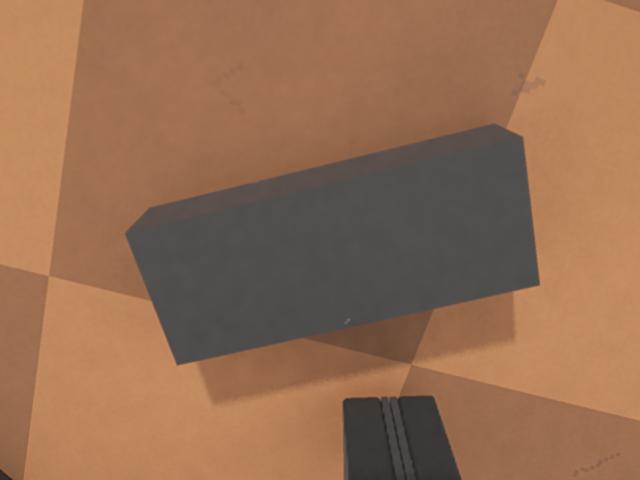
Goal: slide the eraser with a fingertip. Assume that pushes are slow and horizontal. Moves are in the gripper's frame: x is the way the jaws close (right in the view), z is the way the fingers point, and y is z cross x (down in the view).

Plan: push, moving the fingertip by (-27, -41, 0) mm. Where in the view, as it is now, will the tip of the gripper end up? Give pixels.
(193, 209)

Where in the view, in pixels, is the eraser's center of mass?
(335, 244)

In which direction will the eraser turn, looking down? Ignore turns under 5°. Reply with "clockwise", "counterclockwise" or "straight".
clockwise
